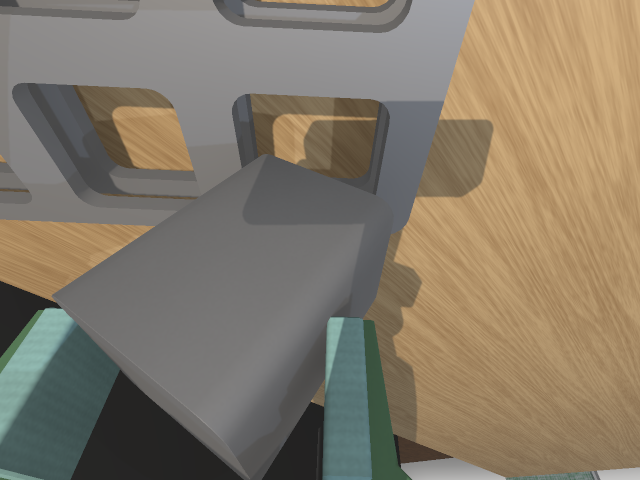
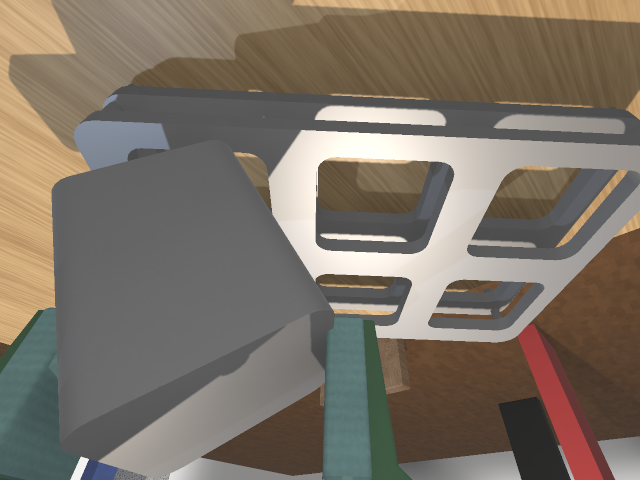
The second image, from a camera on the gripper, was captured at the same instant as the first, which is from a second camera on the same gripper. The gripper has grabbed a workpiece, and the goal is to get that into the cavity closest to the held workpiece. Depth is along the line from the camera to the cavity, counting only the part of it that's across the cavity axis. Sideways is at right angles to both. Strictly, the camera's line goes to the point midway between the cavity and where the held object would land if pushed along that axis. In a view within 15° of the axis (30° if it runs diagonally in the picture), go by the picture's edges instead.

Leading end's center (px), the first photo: (319, 233)
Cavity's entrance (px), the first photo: (310, 165)
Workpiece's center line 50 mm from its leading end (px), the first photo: (195, 364)
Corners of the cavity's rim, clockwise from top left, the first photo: (228, 92), (393, 100), (371, 219), (249, 213)
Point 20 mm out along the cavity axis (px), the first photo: (307, 206)
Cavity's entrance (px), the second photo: (209, 204)
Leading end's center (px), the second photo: (171, 218)
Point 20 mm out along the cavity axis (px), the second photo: (193, 245)
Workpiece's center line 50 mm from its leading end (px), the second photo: (222, 363)
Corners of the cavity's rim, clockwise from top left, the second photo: (120, 147), (265, 153), (276, 248), (166, 243)
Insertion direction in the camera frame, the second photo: [0.02, -0.72, 0.69]
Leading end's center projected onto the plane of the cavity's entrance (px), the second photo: (191, 179)
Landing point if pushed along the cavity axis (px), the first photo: (321, 193)
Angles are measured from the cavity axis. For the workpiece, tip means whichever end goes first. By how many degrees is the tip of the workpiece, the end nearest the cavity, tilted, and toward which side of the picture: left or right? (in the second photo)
27° to the left
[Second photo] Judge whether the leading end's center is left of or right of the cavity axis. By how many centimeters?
Left, 0.9 cm
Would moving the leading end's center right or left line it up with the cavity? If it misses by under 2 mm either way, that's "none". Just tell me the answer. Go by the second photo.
Right
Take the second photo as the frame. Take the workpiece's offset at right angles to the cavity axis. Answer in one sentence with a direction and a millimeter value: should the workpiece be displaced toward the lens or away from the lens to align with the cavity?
It should be displaced 8 mm away from the lens.
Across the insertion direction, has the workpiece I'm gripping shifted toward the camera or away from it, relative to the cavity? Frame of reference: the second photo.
It has shifted toward the camera.
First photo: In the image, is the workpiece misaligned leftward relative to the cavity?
No
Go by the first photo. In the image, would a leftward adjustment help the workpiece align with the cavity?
Yes
